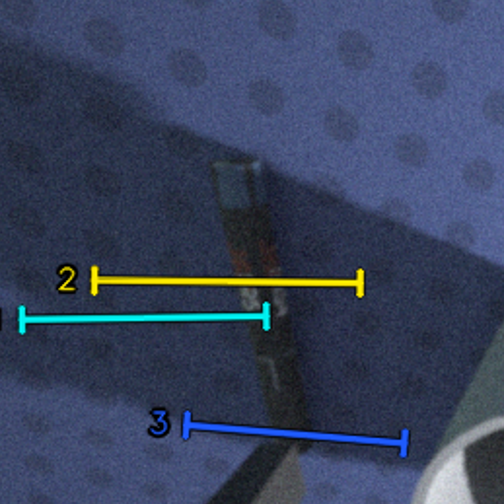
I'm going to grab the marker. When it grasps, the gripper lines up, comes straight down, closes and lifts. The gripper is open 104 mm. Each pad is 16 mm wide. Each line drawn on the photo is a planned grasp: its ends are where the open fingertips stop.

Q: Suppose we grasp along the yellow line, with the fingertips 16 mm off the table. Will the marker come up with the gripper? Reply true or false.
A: false
